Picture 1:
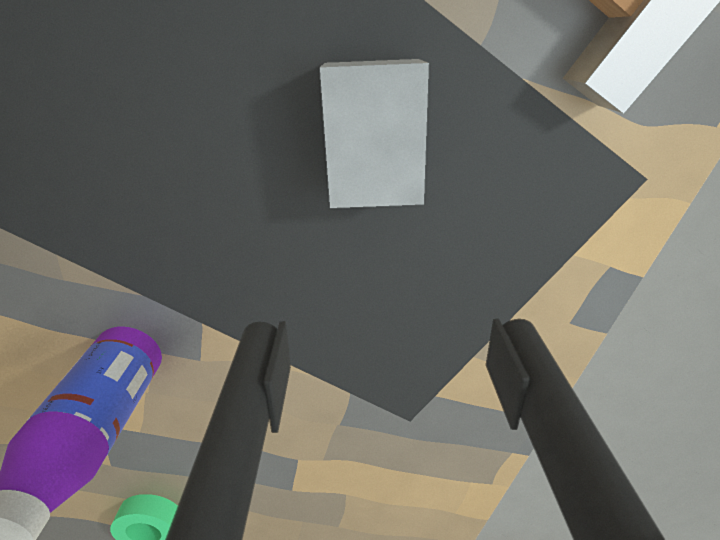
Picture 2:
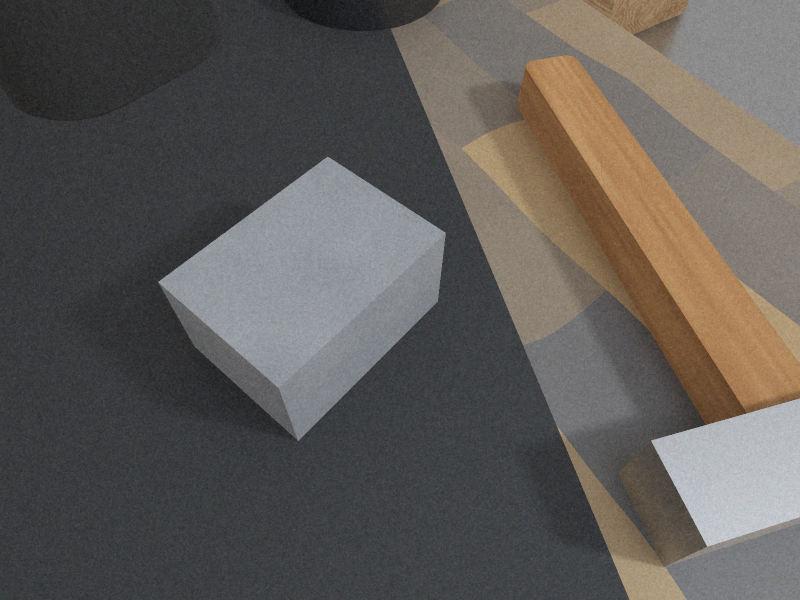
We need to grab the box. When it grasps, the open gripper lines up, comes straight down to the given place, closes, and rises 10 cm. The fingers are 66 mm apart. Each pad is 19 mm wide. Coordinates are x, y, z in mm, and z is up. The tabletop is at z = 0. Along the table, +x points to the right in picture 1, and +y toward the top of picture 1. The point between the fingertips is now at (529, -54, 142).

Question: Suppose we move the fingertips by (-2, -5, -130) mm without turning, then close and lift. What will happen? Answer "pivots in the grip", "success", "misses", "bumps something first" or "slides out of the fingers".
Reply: misses

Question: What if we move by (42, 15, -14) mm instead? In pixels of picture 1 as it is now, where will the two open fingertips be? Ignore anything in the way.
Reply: (415, 284) and (607, 282)

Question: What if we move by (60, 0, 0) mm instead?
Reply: (471, 343) and (670, 340)

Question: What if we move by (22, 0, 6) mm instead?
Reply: (354, 355) and (561, 353)

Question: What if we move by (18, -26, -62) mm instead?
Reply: (347, 306) and (483, 304)

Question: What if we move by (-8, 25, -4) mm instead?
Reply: (257, 271) and (470, 268)

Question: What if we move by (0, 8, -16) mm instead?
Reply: (293, 297) and (479, 295)

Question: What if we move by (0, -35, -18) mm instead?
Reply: (301, 385) and (464, 383)

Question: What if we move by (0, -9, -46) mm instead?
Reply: (304, 294) and (457, 292)
